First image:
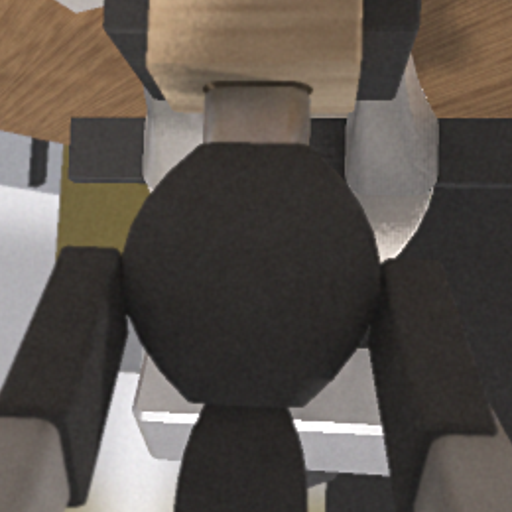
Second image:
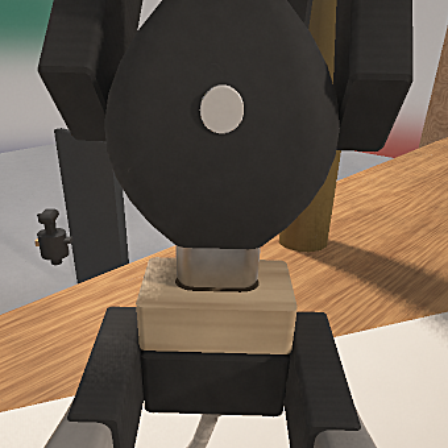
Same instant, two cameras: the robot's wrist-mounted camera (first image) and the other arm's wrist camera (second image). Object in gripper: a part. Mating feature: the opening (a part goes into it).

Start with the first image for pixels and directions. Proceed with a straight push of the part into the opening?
Yes. It's lined up and straight, so slide it straight in.
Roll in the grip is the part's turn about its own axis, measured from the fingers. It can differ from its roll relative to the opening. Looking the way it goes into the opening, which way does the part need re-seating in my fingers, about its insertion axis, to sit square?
Clockwise
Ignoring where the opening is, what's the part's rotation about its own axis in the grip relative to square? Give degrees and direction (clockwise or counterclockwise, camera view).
6° counterclockwise
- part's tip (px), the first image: [257, 94]
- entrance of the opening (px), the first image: [257, 90]
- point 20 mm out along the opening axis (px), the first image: [252, 244]
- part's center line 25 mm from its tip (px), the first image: [250, 288]
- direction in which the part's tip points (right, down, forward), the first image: [0.03, -1.00, 0.08]
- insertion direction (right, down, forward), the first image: [0.03, -1.00, 0.08]
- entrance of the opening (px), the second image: [217, 281]
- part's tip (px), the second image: [217, 279]
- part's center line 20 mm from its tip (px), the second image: [220, 157]
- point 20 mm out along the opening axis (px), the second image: [220, 161]
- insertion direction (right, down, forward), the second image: [-0.01, 0.83, 0.56]
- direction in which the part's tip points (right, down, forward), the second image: [-0.01, 0.83, 0.56]
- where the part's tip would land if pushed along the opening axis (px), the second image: [217, 282]
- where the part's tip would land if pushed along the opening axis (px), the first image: [257, 90]
